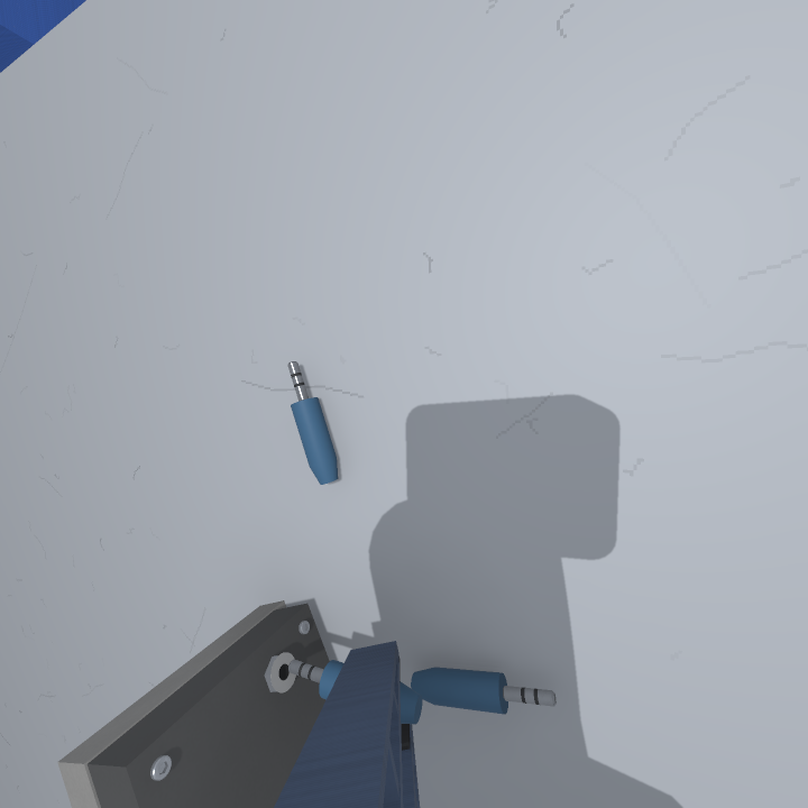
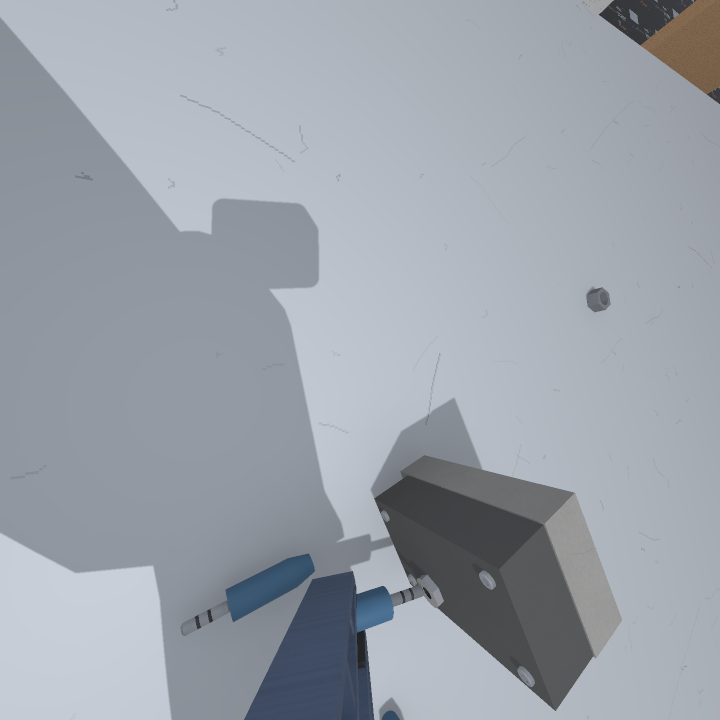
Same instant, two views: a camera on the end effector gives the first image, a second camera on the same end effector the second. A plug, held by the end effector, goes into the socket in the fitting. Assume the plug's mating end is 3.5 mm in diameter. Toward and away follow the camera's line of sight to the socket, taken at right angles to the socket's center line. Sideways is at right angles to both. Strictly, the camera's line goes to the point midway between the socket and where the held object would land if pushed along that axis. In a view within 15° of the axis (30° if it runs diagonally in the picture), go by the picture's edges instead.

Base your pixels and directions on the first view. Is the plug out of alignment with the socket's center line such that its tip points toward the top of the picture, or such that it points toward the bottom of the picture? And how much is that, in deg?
up, 17 degrees

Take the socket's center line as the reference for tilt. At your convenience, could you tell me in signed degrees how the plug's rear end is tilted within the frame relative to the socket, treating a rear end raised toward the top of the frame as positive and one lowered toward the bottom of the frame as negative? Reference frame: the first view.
-17°

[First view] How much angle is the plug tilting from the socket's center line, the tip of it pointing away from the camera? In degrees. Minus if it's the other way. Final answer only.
-13

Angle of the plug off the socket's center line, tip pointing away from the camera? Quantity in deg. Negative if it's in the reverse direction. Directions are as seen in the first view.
-13

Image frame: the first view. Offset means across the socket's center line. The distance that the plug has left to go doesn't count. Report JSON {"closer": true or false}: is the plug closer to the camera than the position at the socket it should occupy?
{"closer": false}

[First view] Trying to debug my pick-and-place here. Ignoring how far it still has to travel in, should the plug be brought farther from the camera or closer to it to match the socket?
Closer
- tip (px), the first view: (291, 665)
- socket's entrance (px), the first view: (284, 672)
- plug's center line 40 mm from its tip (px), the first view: (409, 706)
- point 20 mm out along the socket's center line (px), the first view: (332, 667)
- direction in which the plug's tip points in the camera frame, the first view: [-0.91, 0.01, 0.41]
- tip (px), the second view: (421, 590)
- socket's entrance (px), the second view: (427, 592)
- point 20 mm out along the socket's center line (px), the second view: (381, 635)
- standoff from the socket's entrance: 0.6 mm
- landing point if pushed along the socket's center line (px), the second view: (422, 589)
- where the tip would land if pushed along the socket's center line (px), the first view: (289, 665)
